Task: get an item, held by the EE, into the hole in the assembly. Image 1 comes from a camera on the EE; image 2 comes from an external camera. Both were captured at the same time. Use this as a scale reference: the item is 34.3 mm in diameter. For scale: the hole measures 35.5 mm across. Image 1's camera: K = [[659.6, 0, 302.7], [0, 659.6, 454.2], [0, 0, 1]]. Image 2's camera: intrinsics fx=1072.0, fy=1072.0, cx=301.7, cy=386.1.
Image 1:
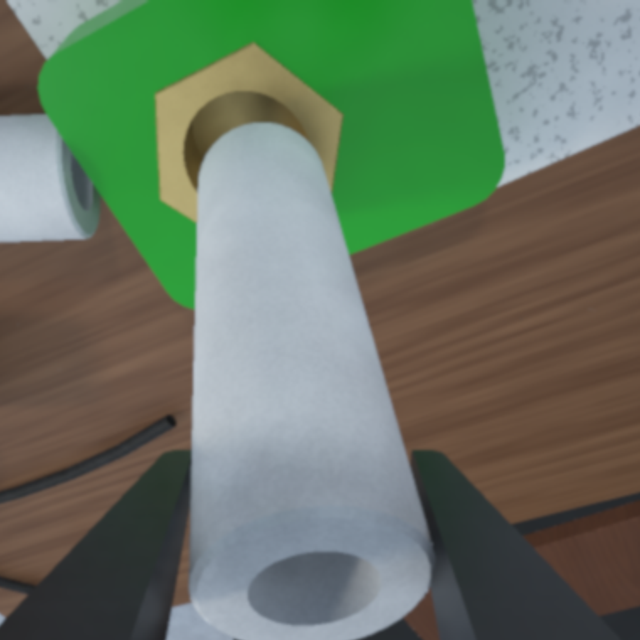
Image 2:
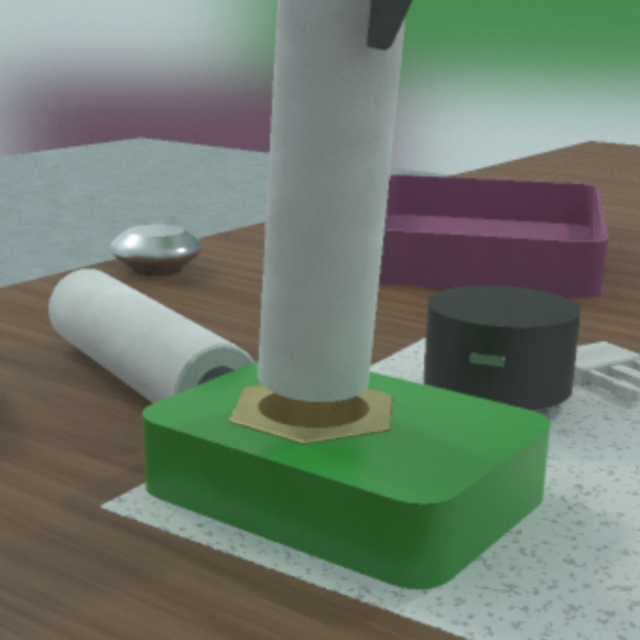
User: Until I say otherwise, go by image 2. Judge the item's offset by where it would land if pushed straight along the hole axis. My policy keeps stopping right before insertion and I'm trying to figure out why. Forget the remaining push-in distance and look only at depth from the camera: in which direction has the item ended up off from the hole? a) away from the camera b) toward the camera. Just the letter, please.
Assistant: b
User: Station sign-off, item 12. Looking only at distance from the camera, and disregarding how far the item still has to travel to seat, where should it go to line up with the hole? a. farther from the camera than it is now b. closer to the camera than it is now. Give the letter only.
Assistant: a
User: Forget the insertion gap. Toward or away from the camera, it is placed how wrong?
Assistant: Too much toward the camera
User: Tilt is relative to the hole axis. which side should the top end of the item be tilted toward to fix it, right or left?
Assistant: left
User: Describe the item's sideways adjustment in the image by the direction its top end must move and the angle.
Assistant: Left, 3°
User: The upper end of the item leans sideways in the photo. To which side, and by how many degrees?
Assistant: Right, 3°
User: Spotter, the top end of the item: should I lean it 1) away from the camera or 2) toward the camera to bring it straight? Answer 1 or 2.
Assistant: 1
